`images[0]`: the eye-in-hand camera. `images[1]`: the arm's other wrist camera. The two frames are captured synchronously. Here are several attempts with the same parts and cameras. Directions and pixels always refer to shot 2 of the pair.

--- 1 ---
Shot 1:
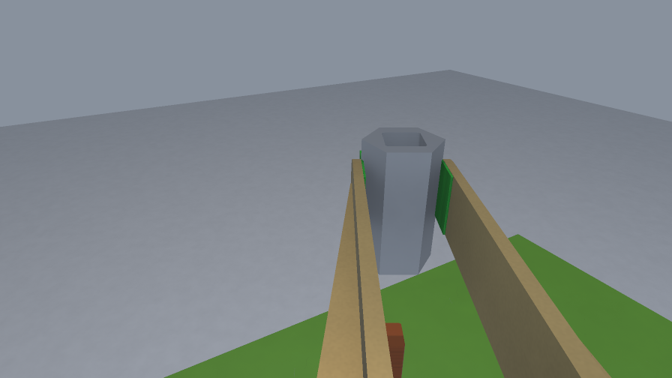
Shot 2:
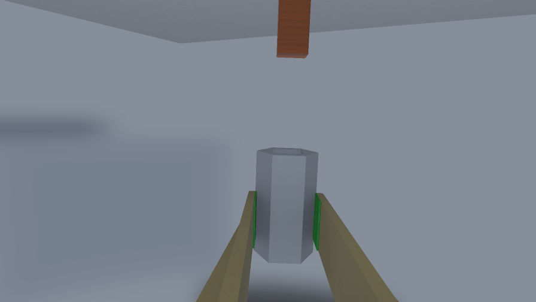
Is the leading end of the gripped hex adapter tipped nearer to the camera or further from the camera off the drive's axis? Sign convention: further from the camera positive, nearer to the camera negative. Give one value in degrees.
0
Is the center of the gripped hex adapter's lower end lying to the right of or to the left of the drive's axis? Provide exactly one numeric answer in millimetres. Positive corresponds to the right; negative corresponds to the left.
0.0
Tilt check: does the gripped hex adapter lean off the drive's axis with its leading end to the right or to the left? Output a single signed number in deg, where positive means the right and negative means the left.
0
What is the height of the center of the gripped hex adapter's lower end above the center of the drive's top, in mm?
40.8

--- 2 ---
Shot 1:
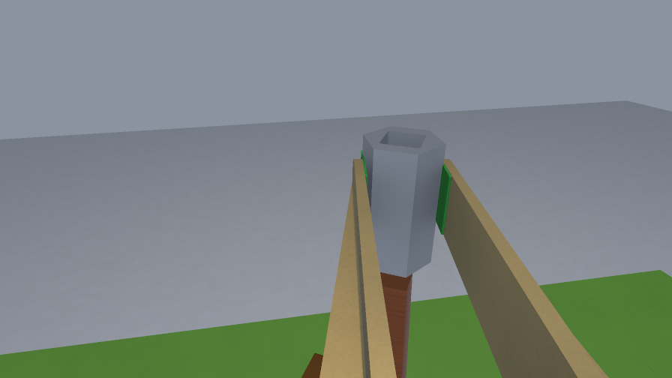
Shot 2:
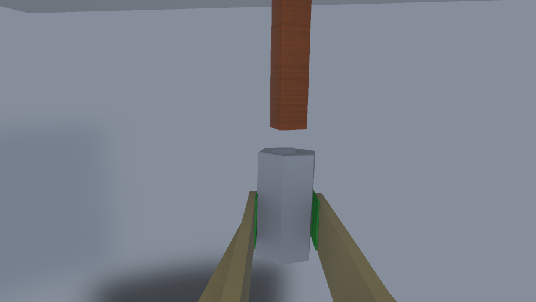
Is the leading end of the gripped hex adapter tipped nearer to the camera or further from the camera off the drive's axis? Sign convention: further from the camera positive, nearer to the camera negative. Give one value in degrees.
+4
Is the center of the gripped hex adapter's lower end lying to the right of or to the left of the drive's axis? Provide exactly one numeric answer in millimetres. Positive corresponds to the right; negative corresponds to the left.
+0.1
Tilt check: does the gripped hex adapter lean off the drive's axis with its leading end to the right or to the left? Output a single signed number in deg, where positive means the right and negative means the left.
+1
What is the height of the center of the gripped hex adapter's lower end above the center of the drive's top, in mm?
10.4
